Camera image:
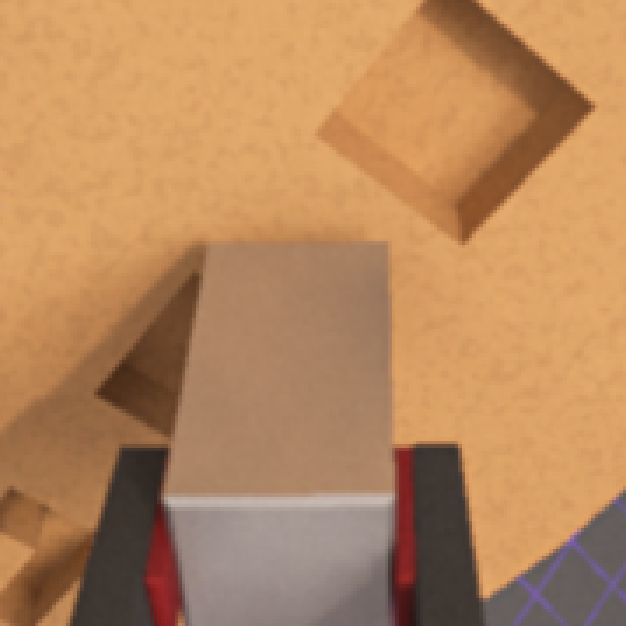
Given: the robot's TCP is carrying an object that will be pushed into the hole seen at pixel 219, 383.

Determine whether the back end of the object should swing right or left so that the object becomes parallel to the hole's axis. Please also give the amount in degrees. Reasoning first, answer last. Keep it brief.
Tip at (303, 316)
50 mm back along its center line: (286, 566)
If it were straight, that would be at (286, 565)
The difference has a component of 0.5 px right
At about 9.0 px/mm, that's 0.5 / 9.0 = 0.1 mm
Its back end leans asin(0.1 / 50) = 0° that way
=> 0 degrees
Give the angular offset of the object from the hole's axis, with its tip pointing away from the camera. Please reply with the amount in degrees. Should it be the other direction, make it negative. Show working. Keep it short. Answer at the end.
If it were straight, the object would be seen about 33° from end-on
It's seen about 33° from end-on
Its back end leans 33 - 33 = 0°
=> 0
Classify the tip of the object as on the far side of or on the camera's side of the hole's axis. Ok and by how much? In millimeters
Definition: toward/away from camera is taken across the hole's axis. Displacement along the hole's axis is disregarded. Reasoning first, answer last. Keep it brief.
Tip at (303, 316), hole at (219, 383)
Gap along the axis ≈ 4.4 mm
Pushed straight in, it lands at (305, 299)
Its miss has a component of 94.3 px towards the camera
Scale that way ≈ 5.7 px/mm
Offset = 94.3 / 5.7 = 16.5 mm
=> 16.5 mm to the camera's side
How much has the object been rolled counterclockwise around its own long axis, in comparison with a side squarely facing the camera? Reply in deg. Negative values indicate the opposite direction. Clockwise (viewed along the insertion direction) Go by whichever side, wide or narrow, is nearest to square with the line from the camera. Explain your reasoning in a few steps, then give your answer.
Across its tip, its midline runs from (223, 317) to (384, 316)
Square to the camera, that would run from (223, 310) to (383, 323)
So it's rolled about 6° counterclockwise
=> 6
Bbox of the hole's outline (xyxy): [93, 270, 347, 481]
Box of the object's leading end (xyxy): [215, 244, 384, 383]
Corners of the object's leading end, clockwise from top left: (215, 245), (383, 244), (384, 381), (230, 383)
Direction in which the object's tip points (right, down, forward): [0.00, -0.70, 0.72]
